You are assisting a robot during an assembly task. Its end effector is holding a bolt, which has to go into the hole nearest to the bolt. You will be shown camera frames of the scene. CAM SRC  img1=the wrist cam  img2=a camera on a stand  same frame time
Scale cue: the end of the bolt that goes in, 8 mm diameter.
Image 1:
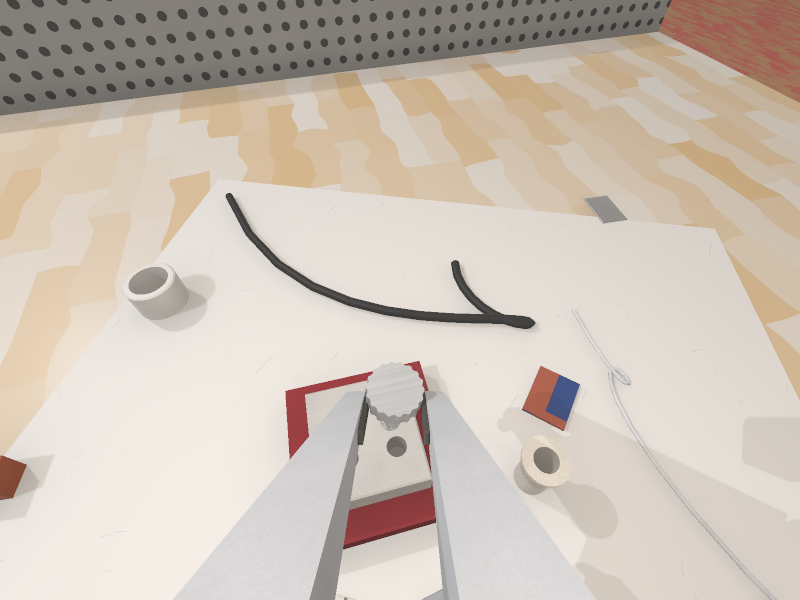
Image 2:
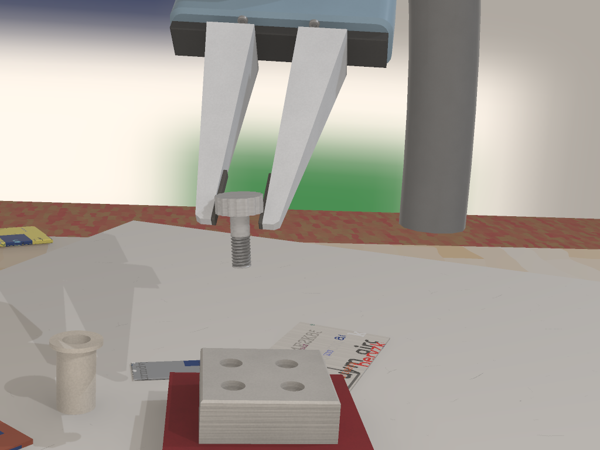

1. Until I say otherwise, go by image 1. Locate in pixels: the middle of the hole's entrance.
(396, 446)
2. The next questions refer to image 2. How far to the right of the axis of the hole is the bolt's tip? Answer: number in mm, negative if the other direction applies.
2
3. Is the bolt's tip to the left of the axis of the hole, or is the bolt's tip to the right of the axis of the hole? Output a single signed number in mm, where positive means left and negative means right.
-2
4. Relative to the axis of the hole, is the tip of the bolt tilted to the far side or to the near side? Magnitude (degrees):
1° to the near side
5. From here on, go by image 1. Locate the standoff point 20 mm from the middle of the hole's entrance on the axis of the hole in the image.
(395, 431)
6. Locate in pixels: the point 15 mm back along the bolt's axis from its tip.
(392, 405)
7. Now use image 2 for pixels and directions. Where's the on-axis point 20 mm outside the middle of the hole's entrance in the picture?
(233, 316)
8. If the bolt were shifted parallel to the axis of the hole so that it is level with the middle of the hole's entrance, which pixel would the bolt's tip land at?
(237, 360)
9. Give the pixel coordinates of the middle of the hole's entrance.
(231, 362)
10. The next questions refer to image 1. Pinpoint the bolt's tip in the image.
(390, 421)
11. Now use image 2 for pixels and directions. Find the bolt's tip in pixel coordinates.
(241, 266)
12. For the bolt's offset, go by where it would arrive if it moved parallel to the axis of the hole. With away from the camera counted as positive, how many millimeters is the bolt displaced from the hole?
3 mm
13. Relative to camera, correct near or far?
Near
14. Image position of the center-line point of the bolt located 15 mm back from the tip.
(240, 229)
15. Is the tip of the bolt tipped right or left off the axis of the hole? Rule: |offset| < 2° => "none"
Right
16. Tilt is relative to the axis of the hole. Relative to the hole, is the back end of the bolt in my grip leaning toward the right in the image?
No
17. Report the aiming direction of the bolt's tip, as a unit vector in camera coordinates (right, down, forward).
[0.03, 0.98, 0.20]
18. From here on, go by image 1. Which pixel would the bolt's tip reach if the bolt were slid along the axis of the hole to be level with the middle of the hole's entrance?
(392, 453)
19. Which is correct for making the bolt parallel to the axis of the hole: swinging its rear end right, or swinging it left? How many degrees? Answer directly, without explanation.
5° left
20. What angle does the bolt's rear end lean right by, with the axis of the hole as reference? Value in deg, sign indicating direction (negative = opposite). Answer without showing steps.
5
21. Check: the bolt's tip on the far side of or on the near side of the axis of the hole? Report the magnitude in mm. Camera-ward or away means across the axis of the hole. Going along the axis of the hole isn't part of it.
3 mm to the near side
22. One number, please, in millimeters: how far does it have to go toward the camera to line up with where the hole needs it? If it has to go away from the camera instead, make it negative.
-3 mm
